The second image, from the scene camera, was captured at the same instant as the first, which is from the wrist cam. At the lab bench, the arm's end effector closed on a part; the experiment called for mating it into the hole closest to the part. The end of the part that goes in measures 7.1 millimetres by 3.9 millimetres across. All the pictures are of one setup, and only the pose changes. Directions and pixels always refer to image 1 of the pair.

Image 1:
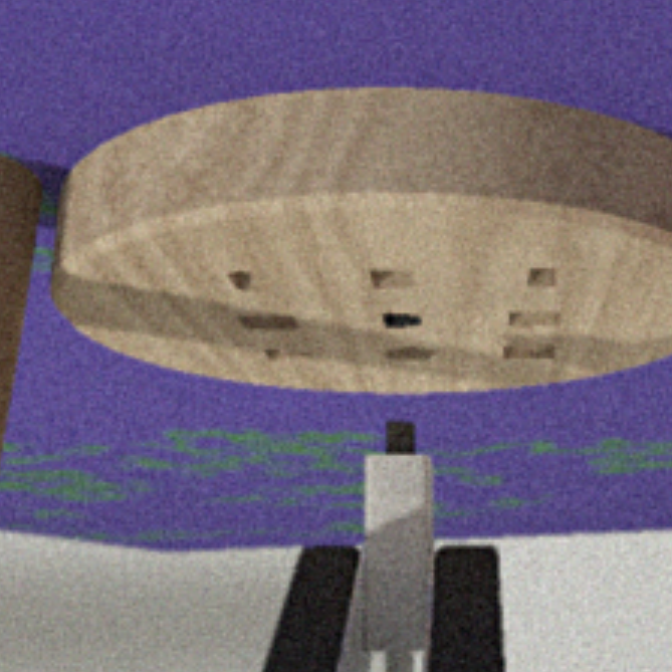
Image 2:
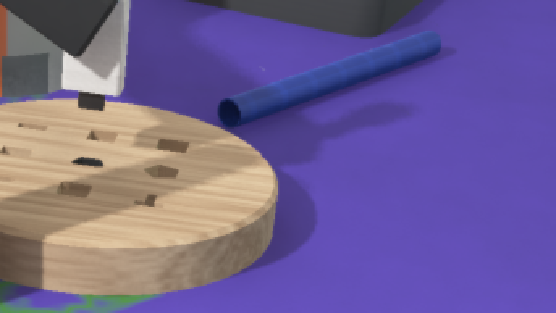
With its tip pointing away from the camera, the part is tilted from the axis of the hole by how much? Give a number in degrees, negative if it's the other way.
0

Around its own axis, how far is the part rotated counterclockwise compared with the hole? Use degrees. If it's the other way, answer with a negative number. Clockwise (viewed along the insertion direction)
0

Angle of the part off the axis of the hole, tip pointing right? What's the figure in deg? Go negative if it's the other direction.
0

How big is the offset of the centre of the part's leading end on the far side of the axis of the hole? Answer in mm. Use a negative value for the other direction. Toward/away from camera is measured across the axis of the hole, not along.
0.0
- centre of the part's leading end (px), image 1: x=401, y=424
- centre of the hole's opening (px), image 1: x=402, y=320
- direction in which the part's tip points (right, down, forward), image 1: [-0.01, -0.94, 0.34]

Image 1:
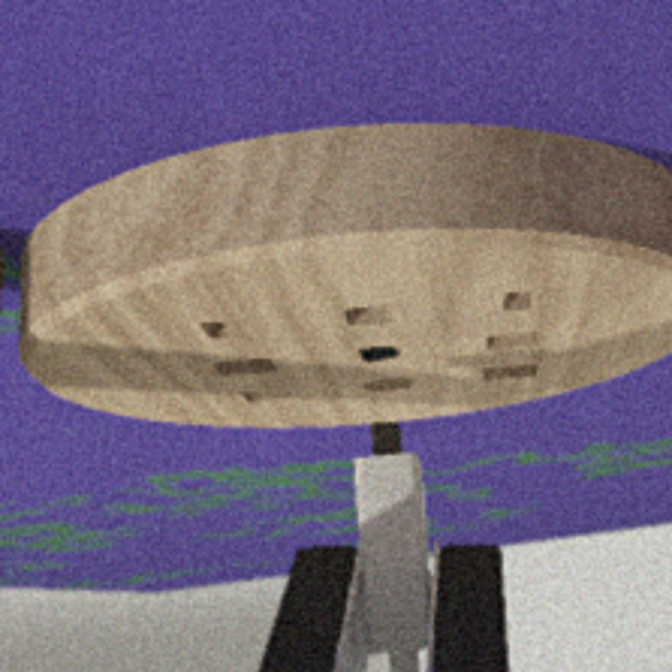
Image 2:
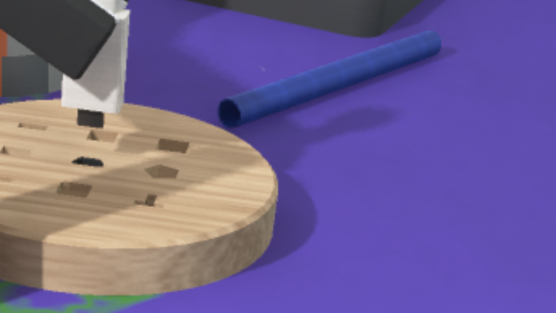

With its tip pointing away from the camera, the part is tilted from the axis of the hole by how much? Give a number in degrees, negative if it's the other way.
0

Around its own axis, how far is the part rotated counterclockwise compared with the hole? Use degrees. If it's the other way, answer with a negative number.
0

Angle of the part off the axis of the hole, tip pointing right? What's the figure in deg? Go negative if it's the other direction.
0

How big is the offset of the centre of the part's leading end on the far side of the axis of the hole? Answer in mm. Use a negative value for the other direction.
0.1
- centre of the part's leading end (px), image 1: x=386, y=425
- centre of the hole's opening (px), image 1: x=380, y=354
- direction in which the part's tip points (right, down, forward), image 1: [-0.10, -0.93, 0.34]

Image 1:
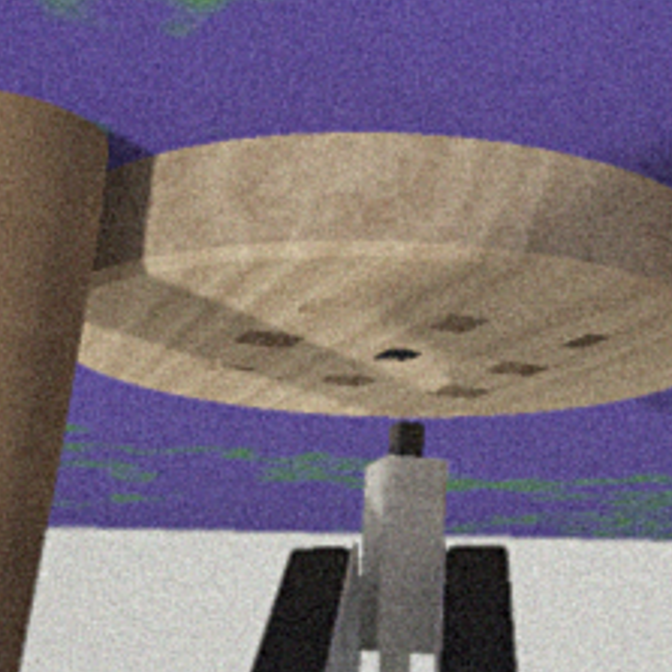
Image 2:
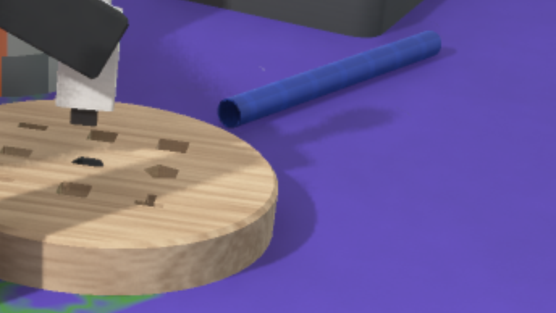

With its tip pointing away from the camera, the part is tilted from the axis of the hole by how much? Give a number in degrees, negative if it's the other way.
-1

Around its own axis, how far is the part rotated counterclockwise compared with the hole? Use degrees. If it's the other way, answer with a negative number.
10

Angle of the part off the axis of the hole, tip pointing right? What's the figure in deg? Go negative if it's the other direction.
2

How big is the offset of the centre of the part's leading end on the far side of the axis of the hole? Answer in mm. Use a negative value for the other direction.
-1.7
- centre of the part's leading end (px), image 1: x=408, y=424
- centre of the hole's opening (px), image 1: x=398, y=355
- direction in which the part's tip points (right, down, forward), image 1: [0.04, -0.95, 0.32]

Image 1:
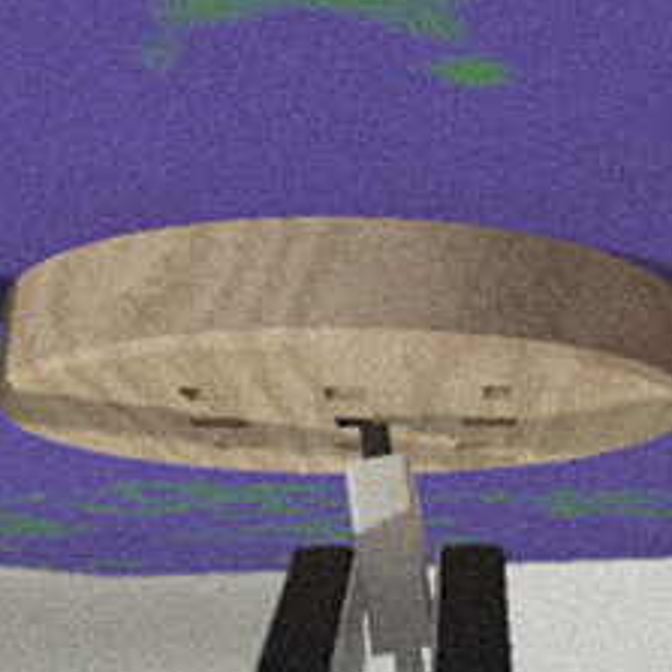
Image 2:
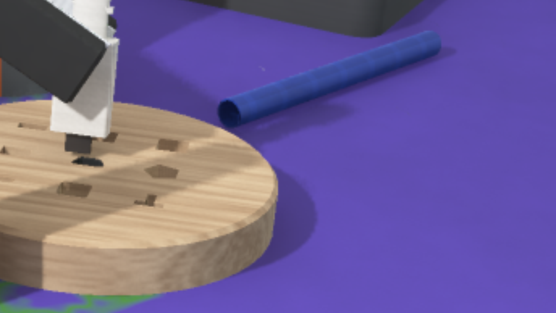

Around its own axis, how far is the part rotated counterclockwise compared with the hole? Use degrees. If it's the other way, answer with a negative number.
2

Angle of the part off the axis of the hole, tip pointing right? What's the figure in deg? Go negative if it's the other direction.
-9

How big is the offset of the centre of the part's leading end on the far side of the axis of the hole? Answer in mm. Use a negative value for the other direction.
-3.6
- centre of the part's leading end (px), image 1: x=374, y=427
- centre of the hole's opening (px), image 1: x=354, y=422
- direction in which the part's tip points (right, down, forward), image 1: [-0.17, -0.93, 0.33]

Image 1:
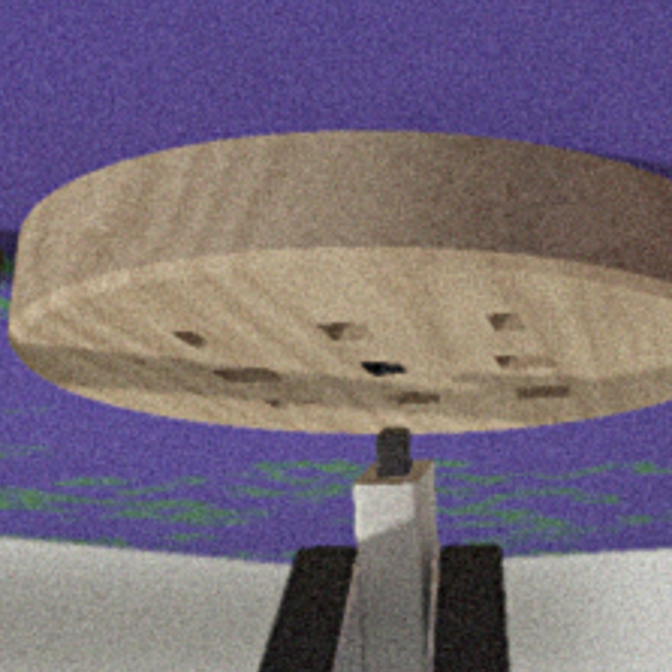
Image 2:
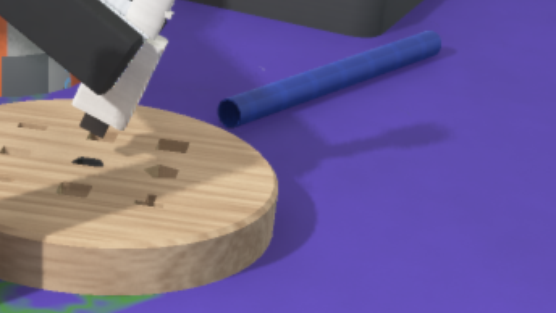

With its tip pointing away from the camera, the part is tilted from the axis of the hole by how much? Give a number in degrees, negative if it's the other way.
-20

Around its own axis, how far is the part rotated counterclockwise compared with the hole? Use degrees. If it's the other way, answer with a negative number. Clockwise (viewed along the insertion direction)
-2

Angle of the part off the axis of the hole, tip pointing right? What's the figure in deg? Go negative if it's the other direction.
-3
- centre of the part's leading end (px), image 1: x=393, y=430
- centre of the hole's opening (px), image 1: x=384, y=368
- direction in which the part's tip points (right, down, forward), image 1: [-0.04, -1.00, -0.01]
